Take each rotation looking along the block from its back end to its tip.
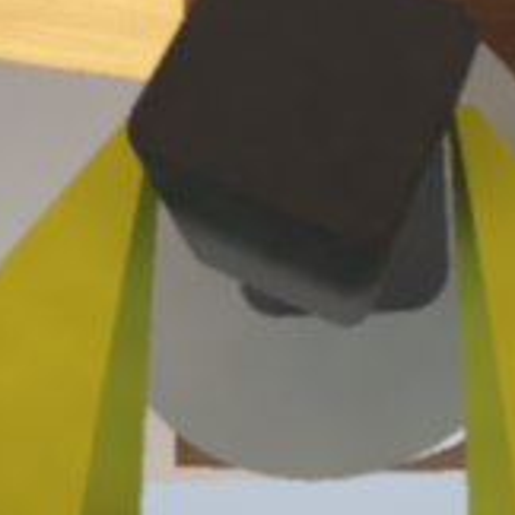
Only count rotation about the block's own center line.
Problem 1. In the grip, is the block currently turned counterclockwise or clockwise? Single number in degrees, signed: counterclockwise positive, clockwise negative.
-25
